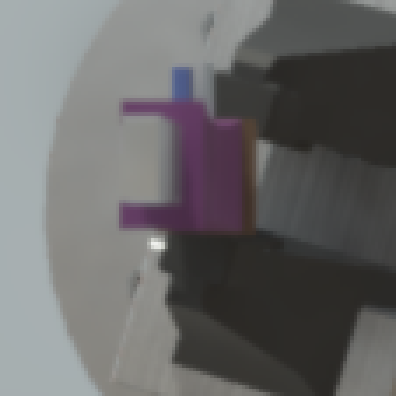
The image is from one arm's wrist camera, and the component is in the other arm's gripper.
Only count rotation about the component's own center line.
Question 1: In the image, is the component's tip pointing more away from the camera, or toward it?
toward
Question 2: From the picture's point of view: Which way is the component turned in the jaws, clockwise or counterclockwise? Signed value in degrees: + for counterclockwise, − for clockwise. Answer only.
16
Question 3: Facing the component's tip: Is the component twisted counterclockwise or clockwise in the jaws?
counterclockwise
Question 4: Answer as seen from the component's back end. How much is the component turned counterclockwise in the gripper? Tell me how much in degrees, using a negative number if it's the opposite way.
-16
